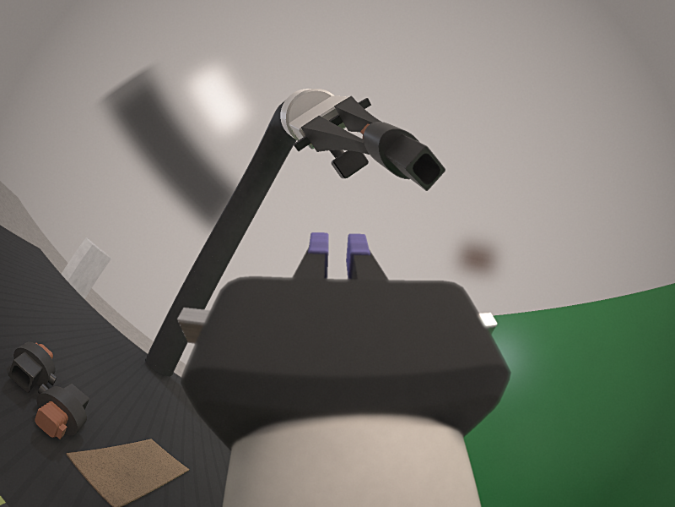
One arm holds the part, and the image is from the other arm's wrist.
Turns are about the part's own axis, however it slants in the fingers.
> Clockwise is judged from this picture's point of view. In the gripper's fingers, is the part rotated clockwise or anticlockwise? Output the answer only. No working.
anticlockwise
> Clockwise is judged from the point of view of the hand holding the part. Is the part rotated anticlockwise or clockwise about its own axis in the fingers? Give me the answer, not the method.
clockwise
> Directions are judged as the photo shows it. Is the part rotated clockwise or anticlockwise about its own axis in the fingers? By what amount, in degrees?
19° anticlockwise
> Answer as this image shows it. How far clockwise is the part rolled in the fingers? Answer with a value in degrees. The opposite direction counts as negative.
-19
